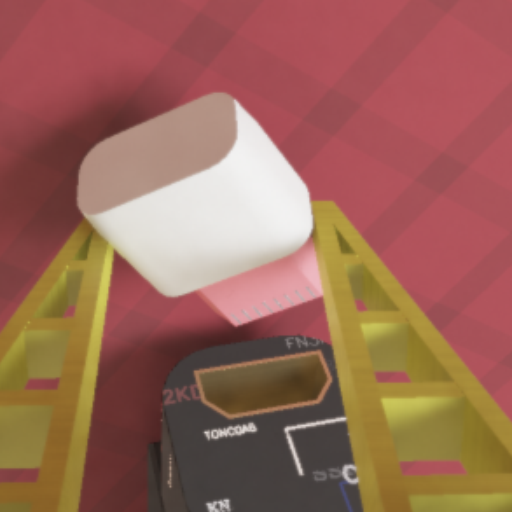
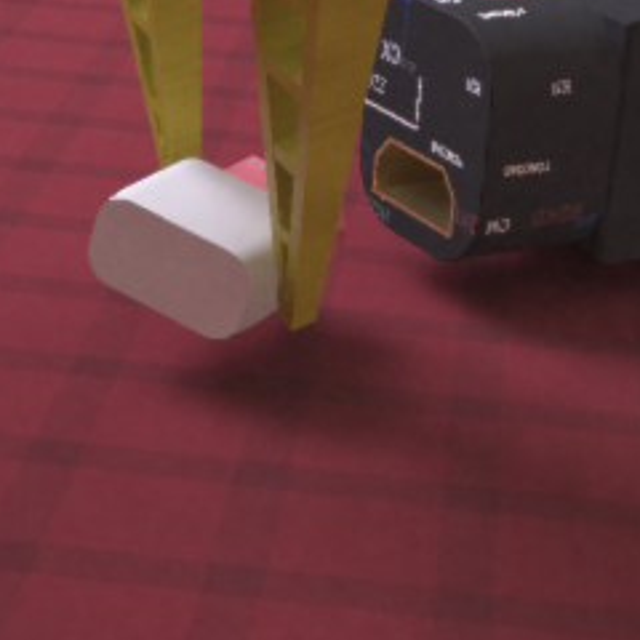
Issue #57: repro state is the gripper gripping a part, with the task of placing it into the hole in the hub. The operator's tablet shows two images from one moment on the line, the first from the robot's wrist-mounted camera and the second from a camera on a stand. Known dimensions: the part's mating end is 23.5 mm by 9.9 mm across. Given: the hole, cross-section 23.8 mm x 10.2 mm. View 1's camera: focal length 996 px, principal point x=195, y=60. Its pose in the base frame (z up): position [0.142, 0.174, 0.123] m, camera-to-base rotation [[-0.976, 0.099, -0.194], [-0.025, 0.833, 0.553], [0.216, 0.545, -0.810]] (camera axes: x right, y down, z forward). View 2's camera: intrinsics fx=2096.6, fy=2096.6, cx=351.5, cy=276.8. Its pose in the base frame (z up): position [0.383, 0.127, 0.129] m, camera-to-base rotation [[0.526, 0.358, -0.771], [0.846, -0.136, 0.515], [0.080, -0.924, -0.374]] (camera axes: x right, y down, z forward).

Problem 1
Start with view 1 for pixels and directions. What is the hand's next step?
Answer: Tilt the part's rear end 30 degrees to the right and 14 degrees further from the camera, pivoting on its leading end. Roll it 13 degrees anticlockwise, as seen from its rear end. Then slide it straight in.

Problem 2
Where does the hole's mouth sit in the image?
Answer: x=266, y=385

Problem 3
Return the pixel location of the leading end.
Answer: x=276, y=287

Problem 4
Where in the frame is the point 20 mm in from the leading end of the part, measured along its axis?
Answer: x=220, y=225

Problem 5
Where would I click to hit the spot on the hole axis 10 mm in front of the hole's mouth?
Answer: x=269, y=349

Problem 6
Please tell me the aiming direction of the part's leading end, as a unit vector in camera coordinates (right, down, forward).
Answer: [0.50, 0.64, 0.59]

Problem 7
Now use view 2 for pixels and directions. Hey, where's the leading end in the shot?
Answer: x=286, y=200

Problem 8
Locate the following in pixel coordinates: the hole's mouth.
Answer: x=413, y=183

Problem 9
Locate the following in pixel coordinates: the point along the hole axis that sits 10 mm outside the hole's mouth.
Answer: x=365, y=190

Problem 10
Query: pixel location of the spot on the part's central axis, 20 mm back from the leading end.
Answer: x=230, y=232

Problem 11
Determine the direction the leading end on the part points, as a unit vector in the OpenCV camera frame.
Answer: [0.43, -0.29, 0.86]

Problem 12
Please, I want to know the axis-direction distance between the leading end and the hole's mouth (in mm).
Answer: 25.8

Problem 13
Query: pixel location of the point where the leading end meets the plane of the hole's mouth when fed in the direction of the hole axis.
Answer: x=413, y=183

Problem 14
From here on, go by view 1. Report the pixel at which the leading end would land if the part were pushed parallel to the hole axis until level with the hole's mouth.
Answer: x=266, y=384
